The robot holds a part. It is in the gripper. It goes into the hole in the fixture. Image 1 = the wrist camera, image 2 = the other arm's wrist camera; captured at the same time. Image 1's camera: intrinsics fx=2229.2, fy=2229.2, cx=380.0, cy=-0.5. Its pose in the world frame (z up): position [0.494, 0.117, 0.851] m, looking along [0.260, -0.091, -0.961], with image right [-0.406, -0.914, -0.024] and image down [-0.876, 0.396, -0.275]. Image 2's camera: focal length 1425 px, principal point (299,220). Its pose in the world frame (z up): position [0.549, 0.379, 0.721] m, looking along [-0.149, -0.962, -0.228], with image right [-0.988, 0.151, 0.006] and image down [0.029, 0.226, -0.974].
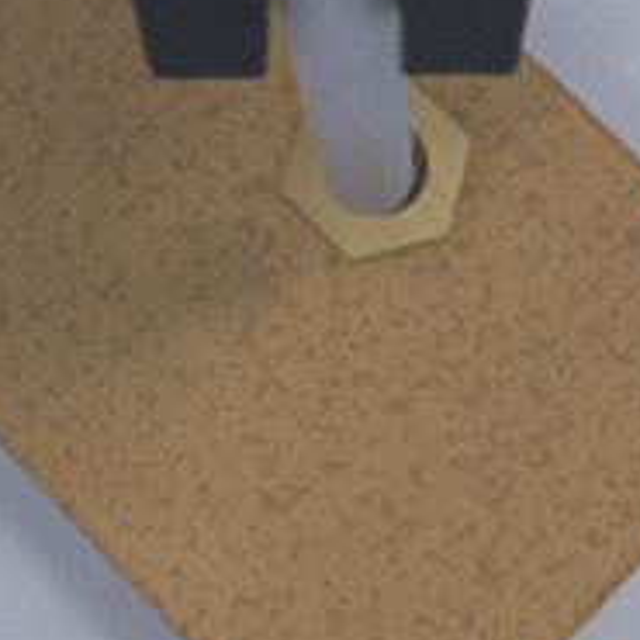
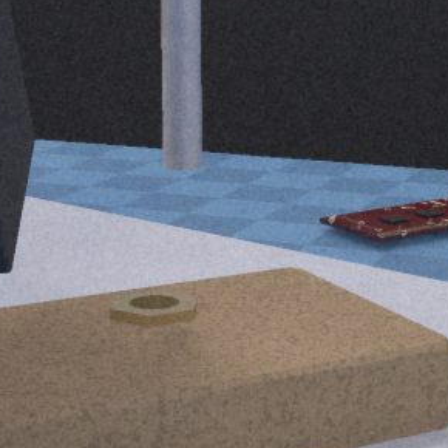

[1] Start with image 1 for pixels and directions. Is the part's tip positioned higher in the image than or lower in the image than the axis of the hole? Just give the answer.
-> Lower

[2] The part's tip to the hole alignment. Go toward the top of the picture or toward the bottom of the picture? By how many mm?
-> 6.4 mm up
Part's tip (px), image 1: (368,172)
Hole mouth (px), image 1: (377,165)
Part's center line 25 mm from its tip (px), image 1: (357,105)
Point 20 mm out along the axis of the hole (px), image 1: (371,119)
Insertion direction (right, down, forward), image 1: [0.02, 0.27, 0.96]
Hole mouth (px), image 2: (154,302)
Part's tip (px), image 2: (182,166)
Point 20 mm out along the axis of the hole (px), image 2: (152,204)
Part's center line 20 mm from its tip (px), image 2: (181,63)
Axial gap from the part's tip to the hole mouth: 28.0 mm
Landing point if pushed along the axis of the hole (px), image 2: (184,304)
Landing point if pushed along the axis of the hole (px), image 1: (376,231)

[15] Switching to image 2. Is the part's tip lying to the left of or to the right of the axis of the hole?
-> Right
